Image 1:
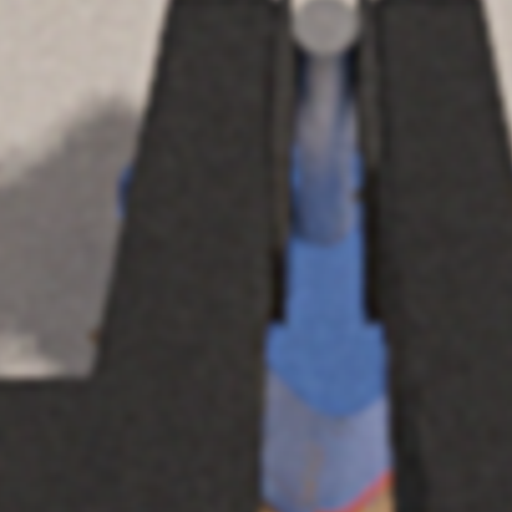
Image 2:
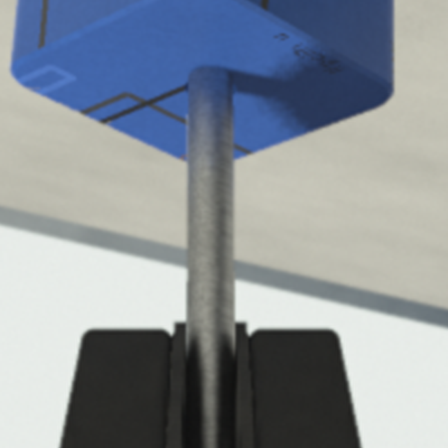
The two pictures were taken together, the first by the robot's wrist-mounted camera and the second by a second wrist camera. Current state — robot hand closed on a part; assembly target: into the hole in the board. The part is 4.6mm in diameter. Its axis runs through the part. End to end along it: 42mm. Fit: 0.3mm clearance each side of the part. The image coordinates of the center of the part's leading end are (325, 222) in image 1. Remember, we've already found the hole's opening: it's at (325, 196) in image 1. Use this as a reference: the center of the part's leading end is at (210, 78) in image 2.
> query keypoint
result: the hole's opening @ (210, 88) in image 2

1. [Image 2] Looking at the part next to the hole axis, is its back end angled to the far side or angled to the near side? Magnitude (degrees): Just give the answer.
3° to the near side
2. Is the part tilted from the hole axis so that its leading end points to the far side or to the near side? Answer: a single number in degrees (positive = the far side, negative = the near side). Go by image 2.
3
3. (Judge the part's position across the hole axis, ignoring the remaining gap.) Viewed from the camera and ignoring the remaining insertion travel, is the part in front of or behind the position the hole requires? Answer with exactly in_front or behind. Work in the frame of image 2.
in_front
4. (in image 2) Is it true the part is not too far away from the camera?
Yes
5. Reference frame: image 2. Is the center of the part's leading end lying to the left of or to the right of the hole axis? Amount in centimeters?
0.01 cm left
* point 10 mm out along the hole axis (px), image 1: (330, 150)
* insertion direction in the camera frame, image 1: [-0.04, 0.52, 0.85]
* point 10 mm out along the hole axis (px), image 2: (206, 178)
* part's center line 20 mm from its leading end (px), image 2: (210, 261)
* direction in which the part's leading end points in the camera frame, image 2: [0.00, -0.91, 0.42]
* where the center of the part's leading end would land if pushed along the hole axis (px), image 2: (210, 76)
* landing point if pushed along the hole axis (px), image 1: (325, 224)
